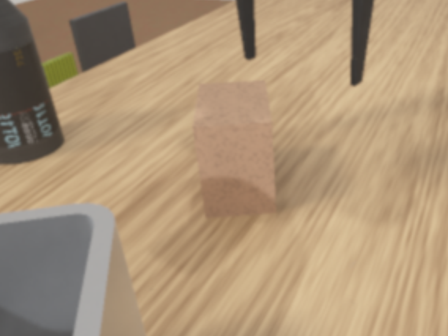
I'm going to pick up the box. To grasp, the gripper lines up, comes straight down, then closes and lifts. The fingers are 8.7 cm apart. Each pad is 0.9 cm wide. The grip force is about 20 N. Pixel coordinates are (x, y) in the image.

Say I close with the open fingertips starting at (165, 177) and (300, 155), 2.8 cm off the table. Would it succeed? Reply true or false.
true
